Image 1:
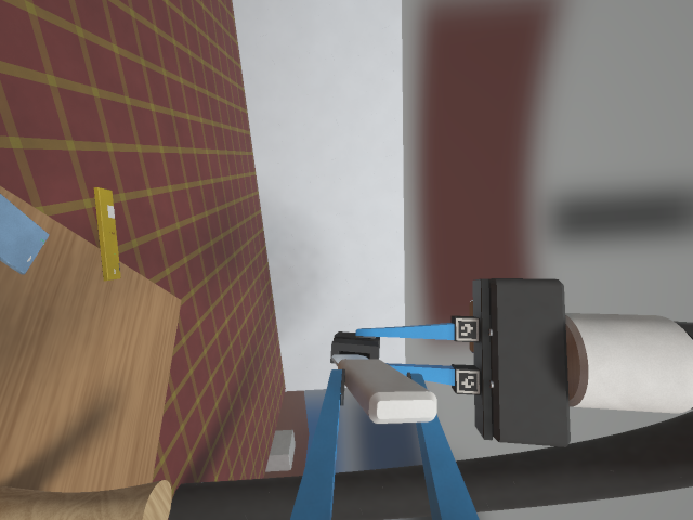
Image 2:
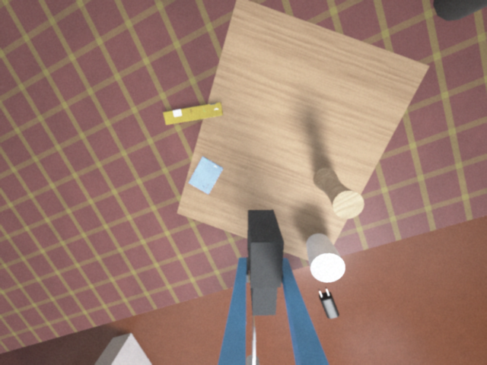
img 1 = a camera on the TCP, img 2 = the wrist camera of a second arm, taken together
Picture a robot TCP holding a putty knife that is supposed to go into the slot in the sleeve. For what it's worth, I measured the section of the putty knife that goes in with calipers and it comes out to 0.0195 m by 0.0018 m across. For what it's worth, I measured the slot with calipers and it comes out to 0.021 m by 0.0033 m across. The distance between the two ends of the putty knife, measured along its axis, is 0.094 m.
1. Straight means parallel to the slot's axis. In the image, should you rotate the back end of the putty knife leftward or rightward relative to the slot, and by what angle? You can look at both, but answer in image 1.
Leftward, 17°
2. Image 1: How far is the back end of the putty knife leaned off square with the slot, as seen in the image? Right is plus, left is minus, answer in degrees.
17°
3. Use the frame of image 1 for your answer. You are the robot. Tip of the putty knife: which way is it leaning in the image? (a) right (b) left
b
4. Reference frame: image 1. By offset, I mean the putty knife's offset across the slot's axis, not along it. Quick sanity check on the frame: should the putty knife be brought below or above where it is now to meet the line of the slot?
Below
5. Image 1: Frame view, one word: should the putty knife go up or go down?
down
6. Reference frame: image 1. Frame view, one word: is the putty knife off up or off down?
up
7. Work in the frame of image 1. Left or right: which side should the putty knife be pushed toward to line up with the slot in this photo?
right
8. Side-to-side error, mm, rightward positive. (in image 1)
-3.0 mm
